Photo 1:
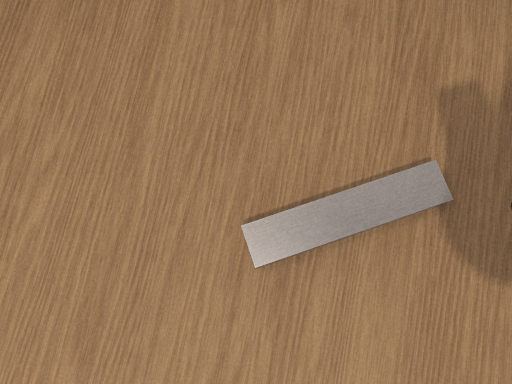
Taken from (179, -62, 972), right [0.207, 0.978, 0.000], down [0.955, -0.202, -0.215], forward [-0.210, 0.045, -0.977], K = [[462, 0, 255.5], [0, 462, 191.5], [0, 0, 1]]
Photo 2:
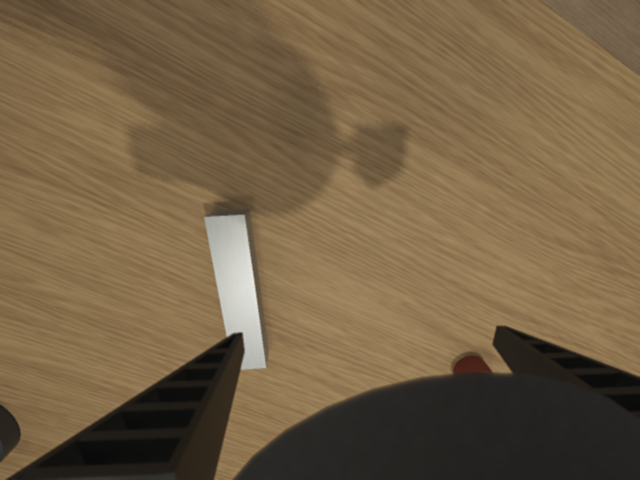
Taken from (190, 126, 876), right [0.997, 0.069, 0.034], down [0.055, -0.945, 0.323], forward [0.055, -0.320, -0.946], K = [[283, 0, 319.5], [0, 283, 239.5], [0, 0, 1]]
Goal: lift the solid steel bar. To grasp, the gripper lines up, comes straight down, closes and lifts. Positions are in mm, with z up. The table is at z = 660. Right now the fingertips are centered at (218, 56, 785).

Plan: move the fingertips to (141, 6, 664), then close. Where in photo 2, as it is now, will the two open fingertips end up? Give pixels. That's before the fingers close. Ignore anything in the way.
(182, 291) and (301, 289)

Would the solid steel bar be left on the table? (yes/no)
no

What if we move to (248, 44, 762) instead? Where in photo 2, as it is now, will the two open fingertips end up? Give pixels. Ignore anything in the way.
(318, 334) and (518, 328)

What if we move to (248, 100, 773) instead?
(327, 228) and (577, 224)

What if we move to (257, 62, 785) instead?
(346, 332) and (593, 325)
